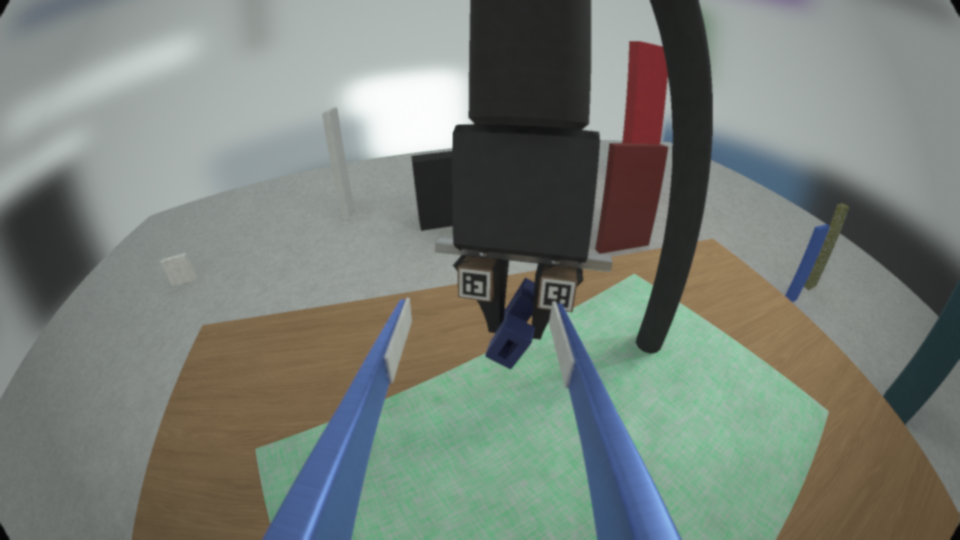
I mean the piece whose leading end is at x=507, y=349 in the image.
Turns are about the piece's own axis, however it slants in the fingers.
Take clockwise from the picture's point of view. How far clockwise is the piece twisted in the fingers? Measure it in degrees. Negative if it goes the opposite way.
25
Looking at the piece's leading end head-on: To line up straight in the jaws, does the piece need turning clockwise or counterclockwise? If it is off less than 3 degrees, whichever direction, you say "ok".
Counterclockwise
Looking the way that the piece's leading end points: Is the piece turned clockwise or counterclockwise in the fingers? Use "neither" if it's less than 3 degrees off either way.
Counterclockwise
